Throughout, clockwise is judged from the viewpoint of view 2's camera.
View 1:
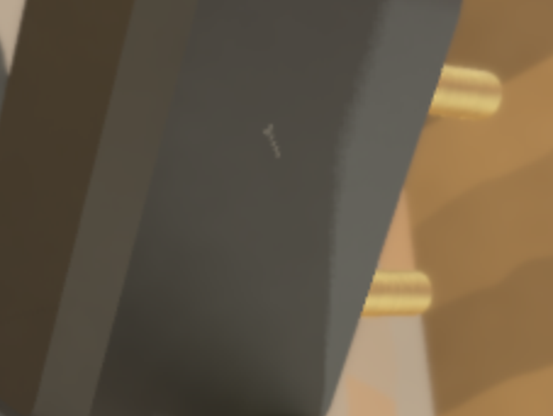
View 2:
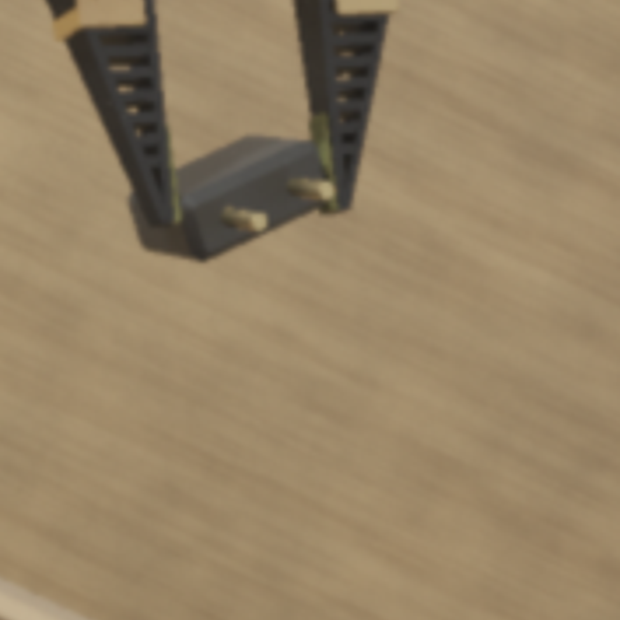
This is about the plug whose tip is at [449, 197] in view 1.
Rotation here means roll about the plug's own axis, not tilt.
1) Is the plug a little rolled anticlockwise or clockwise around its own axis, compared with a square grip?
anticlockwise
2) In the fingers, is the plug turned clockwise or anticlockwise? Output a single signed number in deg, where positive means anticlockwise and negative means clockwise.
19.4
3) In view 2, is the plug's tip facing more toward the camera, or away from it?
toward
